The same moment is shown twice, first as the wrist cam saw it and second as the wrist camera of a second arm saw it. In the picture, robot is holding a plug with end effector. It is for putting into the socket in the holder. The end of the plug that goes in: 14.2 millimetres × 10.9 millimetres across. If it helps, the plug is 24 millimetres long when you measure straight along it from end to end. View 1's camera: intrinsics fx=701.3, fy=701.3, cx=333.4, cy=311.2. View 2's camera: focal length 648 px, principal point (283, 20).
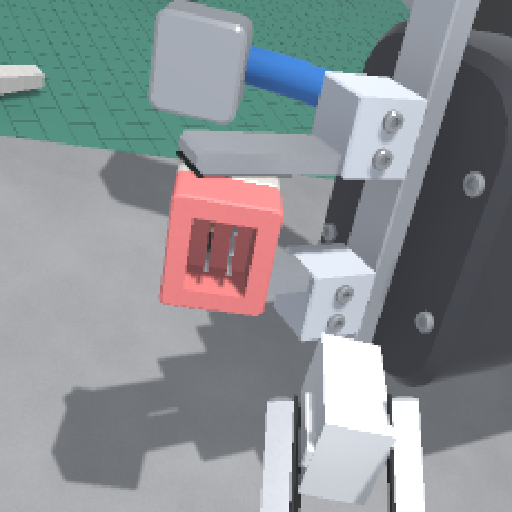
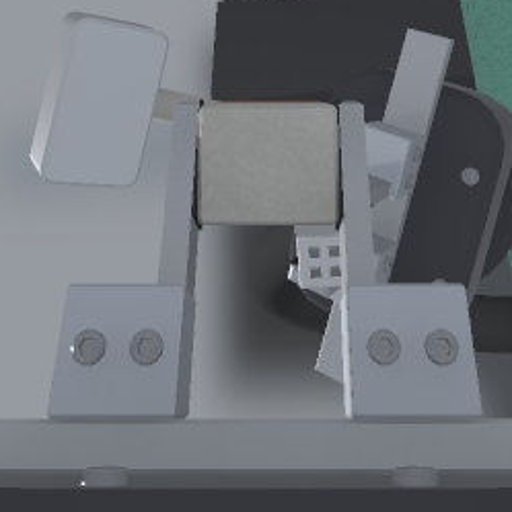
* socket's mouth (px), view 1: (219, 259)
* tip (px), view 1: (339, 368)
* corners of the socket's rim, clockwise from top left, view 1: (192, 218), (258, 228), (244, 298), (182, 289)
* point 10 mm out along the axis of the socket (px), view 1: (217, 288)
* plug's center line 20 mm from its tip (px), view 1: (344, 446)
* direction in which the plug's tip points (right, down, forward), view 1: [-0.04, -0.56, 0.83]
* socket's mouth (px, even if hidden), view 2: (270, 151)
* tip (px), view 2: (331, 261)
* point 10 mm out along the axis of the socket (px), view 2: (271, 146)
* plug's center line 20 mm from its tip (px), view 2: (327, 234)
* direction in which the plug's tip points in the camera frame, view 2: [-0.03, -0.04, -1.00]
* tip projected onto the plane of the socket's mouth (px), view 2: (335, 276)
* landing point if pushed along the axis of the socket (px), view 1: (332, 333)

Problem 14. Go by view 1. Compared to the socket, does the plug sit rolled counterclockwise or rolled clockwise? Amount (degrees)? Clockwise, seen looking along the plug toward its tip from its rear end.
clockwise, 4°

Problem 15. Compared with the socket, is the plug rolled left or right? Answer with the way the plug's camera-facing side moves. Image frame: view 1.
right

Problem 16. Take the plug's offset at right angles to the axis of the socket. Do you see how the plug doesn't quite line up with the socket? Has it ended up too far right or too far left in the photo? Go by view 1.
It's ended up too far right.

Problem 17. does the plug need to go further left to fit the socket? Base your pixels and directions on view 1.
yes

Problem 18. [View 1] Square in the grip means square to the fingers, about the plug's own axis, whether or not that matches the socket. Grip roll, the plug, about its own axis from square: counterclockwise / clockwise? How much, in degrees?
clockwise, 19°

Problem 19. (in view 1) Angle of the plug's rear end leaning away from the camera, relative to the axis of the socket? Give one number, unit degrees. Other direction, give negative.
1

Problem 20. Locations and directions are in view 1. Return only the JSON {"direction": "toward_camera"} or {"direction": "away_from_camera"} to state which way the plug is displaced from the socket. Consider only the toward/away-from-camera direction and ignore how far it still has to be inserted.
{"direction": "away_from_camera"}
